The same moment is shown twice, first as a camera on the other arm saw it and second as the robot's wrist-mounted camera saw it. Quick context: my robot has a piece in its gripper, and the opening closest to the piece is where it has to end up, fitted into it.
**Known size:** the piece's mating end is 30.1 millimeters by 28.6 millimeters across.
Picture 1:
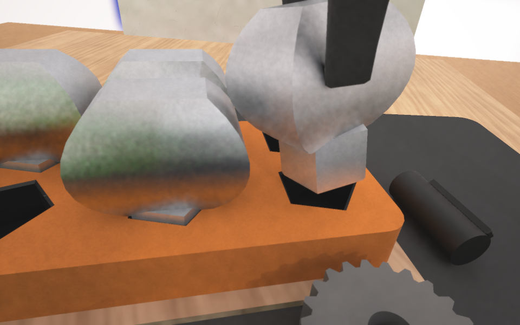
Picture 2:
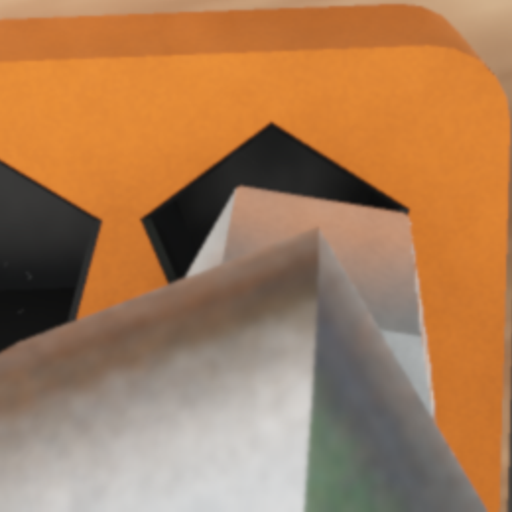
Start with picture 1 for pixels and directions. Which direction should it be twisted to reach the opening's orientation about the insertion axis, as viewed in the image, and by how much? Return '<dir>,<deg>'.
clockwise,26

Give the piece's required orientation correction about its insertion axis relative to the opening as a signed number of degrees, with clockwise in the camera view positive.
26°

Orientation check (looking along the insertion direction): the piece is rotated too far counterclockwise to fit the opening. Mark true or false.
True

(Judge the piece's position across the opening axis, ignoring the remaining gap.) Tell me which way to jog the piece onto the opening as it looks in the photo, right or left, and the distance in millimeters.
Left, 1 millimeter

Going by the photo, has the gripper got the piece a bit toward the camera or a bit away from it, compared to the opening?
A bit toward the camera, 3 mm.

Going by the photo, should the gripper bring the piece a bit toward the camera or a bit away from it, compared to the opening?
A bit away from the camera, 3 mm.

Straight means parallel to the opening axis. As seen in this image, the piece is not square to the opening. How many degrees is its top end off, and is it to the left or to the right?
11 degrees, to the left

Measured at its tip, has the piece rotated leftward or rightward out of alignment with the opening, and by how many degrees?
Rightward, 11°

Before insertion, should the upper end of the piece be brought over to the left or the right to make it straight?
right
